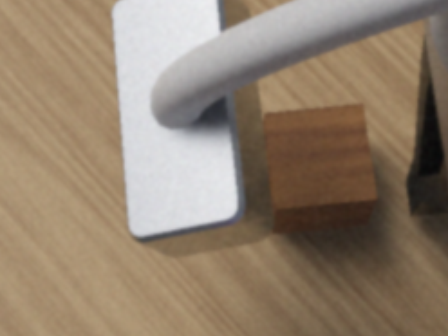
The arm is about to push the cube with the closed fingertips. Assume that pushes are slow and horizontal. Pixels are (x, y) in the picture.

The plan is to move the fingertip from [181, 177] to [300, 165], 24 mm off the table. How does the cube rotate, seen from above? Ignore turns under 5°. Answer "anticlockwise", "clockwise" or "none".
none
